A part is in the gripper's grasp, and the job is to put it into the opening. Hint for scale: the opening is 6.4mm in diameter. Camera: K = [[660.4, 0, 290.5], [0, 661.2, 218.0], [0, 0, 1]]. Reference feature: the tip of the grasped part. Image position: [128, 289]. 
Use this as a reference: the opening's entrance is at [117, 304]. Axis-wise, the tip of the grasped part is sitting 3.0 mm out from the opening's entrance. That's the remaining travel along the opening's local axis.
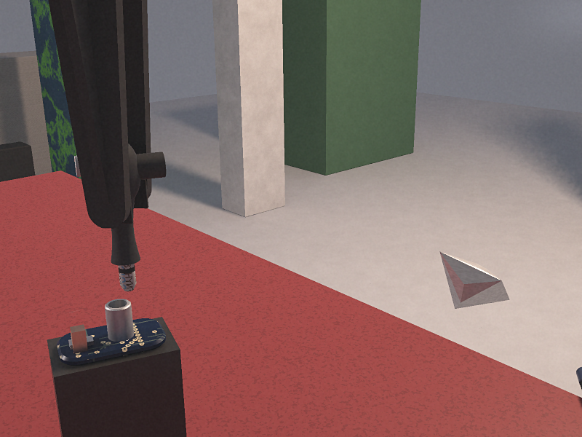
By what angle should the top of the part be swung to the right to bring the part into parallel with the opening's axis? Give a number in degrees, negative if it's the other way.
0.2
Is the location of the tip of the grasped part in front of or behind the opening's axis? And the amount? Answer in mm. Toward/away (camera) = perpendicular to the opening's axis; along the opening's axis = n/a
behind, 4.3 mm
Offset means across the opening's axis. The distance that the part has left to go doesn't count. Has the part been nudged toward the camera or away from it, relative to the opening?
Away from it
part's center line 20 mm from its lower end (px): [123, 235]
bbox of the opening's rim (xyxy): [108, 299, 127, 308]
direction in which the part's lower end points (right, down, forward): [0.02, 0.95, 0.32]
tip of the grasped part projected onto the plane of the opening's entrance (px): [129, 297]
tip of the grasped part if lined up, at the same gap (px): [116, 296]
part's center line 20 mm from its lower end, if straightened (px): [123, 236]
